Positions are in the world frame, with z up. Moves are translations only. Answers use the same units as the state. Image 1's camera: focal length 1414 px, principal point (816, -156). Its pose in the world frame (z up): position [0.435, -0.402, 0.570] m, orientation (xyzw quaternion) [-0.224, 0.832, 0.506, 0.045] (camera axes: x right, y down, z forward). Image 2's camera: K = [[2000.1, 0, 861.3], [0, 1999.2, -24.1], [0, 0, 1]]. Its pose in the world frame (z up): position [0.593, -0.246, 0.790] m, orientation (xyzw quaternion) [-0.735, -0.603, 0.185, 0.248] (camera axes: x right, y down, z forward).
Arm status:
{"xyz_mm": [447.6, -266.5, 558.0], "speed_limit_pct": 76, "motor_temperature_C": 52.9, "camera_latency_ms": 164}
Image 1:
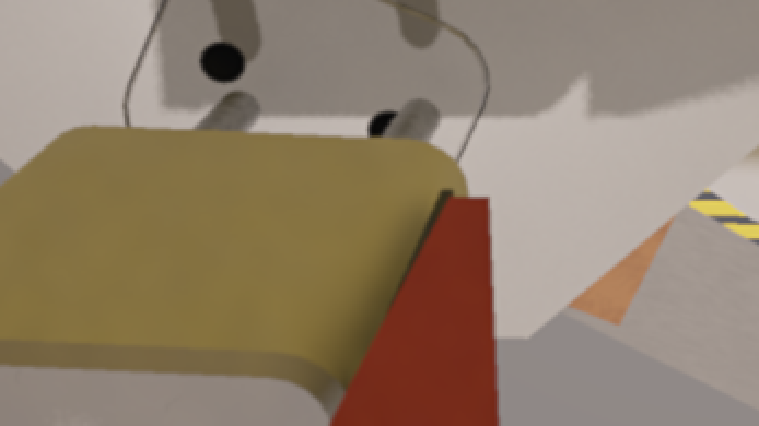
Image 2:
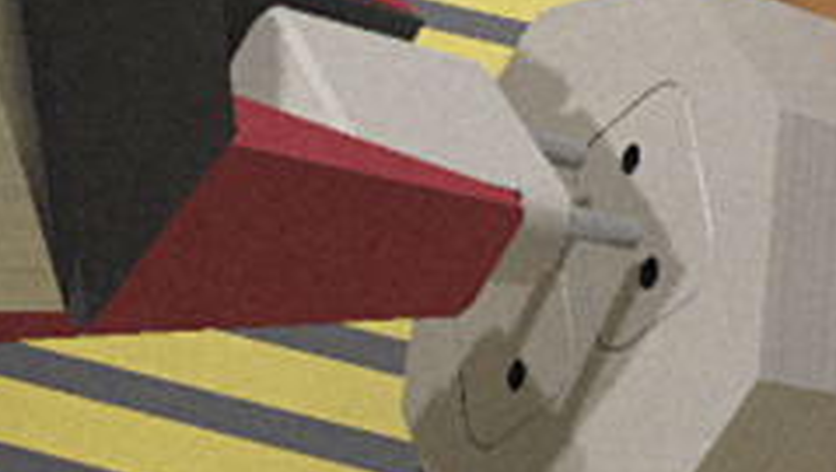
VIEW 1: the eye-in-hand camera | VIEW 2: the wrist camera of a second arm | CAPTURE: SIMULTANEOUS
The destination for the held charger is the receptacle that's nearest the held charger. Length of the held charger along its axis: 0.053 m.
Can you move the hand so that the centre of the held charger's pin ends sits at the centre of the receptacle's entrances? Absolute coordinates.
[450.9, -262.4, 556.7]
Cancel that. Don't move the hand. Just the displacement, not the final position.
[0.0, 0.0, 0.0]
